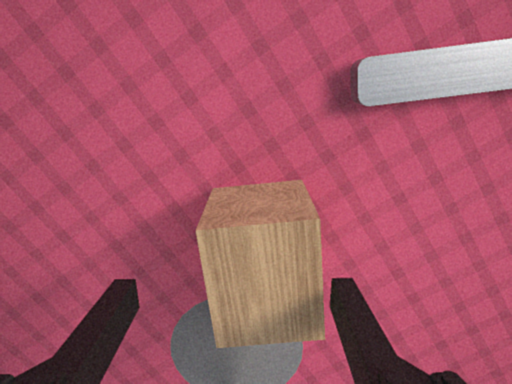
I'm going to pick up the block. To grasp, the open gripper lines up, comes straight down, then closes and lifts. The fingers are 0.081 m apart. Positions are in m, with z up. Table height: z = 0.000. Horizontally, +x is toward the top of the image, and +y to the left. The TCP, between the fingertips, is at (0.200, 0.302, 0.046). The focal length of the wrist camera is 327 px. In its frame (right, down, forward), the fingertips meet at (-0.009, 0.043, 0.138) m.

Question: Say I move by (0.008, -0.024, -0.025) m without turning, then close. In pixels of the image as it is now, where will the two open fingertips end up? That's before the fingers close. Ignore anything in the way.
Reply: (203, 249) and (370, 248)

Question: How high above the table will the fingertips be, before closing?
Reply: 0.022 m

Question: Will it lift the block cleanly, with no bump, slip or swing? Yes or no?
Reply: Yes

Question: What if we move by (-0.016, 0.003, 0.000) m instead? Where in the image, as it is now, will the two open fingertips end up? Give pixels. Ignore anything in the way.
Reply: (134, 324) and (319, 323)

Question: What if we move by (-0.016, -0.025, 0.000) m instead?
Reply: (198, 325) and (384, 324)

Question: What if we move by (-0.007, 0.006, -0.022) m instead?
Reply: (143, 278) and (308, 278)

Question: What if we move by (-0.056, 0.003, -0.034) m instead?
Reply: (163, 340) and (304, 339)
